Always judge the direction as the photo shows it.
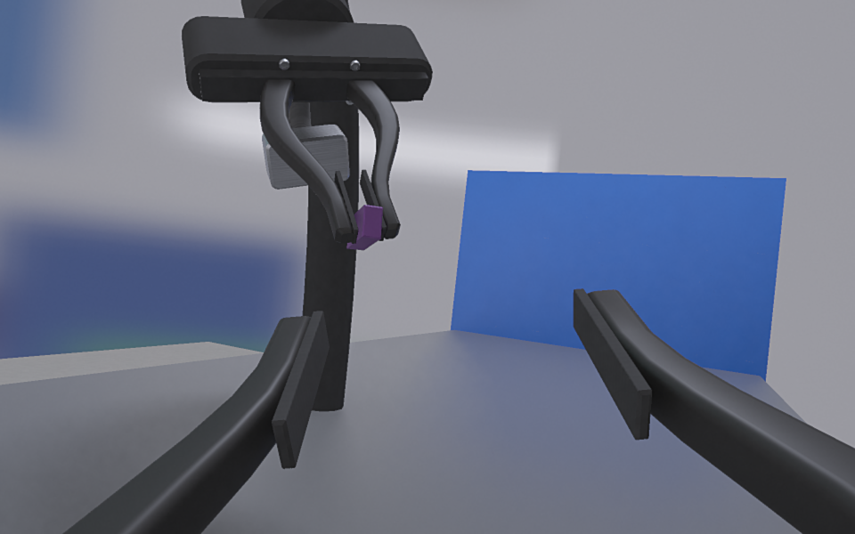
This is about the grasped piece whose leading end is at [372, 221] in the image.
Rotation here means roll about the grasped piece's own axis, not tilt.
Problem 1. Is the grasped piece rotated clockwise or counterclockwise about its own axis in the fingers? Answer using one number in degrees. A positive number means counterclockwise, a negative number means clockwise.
-12.3
